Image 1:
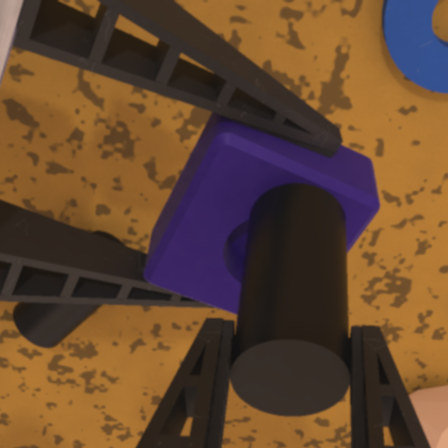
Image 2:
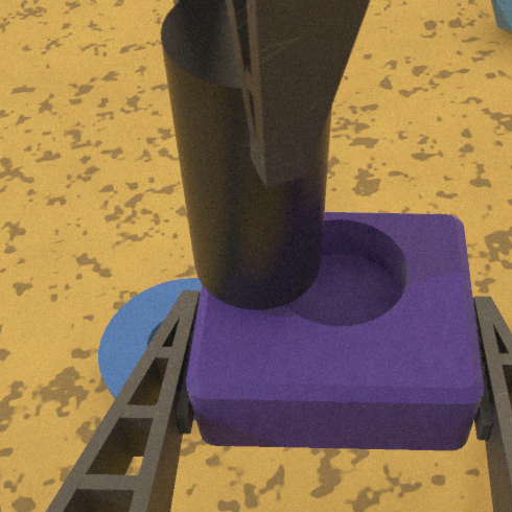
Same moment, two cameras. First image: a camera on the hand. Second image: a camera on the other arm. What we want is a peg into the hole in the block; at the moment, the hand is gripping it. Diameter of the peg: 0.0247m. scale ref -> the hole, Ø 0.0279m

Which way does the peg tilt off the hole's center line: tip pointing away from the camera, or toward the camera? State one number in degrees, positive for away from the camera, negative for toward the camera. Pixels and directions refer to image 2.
+2
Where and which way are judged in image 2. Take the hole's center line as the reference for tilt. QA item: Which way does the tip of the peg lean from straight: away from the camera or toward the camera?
The tip leans 2° away from the camera.
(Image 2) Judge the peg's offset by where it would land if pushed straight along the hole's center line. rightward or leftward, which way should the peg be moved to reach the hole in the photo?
rightward
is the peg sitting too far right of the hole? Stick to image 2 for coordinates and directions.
no
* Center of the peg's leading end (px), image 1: [297, 222]
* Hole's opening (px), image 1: [274, 255]
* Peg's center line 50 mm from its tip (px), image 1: [290, 374]
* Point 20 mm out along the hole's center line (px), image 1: [274, 306]
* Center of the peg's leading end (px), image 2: [258, 258]
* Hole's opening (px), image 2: [339, 269]
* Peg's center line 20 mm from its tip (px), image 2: [255, 187]
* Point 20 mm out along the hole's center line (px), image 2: [341, 199]
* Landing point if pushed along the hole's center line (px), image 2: [259, 274]
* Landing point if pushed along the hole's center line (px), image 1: [297, 210]
